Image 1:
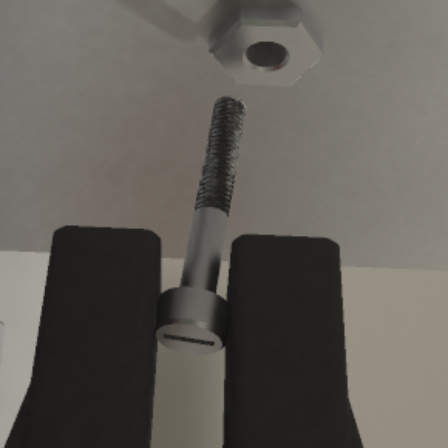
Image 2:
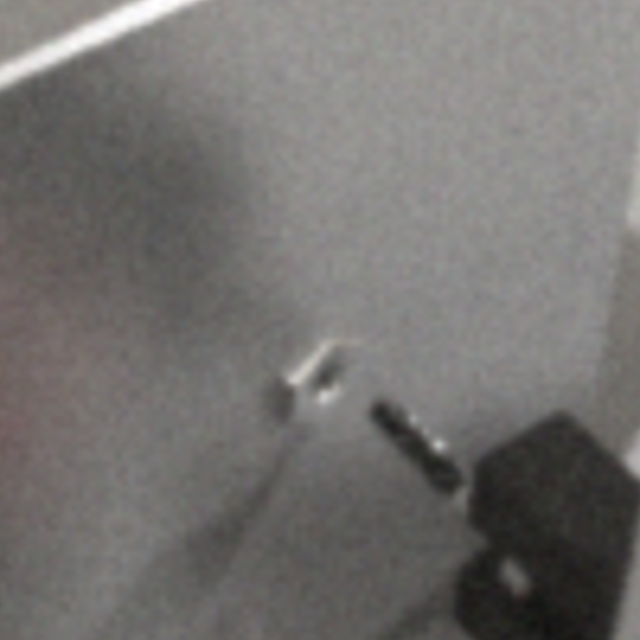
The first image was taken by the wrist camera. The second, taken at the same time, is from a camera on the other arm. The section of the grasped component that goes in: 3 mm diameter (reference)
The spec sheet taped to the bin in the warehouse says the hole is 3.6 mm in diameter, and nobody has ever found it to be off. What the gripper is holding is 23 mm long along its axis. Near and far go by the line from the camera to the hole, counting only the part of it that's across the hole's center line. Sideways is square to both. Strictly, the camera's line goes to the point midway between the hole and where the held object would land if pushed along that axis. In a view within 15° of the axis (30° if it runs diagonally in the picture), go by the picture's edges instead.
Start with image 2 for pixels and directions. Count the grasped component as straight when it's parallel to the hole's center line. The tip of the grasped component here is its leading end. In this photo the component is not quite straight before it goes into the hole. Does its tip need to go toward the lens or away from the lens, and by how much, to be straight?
Away from the lens, 5°
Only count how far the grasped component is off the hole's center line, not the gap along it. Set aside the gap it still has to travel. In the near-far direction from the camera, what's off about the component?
It's too far from the camera.
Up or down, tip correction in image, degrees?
Down 5°
